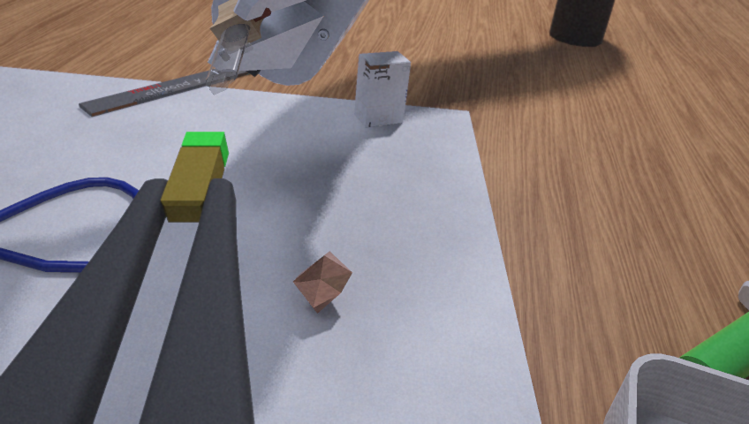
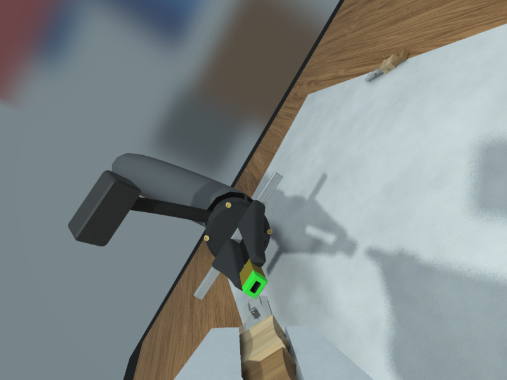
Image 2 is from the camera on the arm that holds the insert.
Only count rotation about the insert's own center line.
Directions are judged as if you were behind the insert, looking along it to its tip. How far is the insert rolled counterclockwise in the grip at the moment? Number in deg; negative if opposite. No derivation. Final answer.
+32
